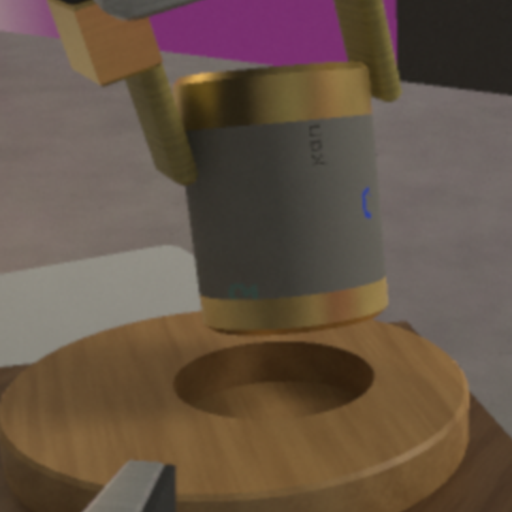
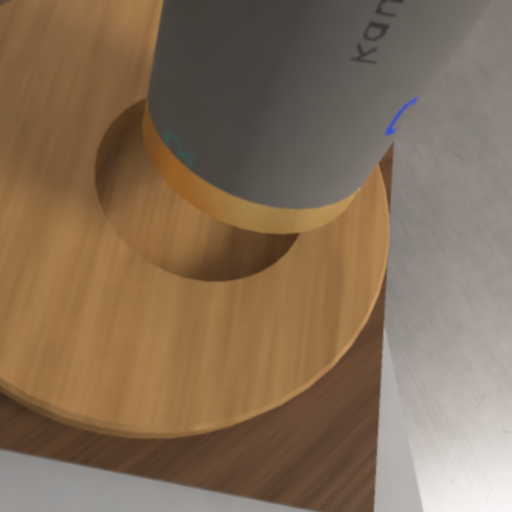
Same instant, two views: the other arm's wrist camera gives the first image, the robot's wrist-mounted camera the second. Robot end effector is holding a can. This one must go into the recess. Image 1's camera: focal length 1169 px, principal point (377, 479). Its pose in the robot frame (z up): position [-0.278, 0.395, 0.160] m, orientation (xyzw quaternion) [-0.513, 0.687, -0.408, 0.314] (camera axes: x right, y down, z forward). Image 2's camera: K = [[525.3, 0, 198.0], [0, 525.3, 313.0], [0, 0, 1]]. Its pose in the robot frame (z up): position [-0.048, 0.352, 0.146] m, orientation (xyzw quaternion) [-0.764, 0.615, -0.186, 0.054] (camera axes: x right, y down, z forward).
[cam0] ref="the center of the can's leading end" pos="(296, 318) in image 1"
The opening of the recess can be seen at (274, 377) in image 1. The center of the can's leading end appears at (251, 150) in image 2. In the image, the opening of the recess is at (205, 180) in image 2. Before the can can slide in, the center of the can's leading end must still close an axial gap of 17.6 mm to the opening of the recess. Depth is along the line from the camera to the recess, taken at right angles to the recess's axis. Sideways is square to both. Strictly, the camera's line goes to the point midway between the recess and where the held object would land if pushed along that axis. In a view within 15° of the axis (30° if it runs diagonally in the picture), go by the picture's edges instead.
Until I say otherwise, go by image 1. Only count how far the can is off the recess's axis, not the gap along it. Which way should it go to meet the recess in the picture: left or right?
Left
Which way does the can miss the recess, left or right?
right
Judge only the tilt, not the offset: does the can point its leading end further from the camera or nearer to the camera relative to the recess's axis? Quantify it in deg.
Nearer, 11°
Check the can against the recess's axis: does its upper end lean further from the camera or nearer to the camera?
Further
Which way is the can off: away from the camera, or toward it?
away
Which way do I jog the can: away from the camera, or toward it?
toward
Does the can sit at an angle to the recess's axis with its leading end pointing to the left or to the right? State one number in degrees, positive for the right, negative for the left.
+3
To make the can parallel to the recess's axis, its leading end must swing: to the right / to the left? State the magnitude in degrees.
Left, 3°
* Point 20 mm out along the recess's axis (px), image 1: (270, 312)
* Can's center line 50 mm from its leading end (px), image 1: (277, 138)
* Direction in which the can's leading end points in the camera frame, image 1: [0.09, 0.95, 0.30]
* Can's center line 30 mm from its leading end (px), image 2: (299, 33)
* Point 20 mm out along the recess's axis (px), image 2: (224, 133)
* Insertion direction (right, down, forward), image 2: [-0.22, 0.31, 0.93]
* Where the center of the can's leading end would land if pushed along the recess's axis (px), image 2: (231, 189)
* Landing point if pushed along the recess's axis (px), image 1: (299, 375)
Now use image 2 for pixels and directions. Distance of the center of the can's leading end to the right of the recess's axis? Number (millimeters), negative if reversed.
+7.4
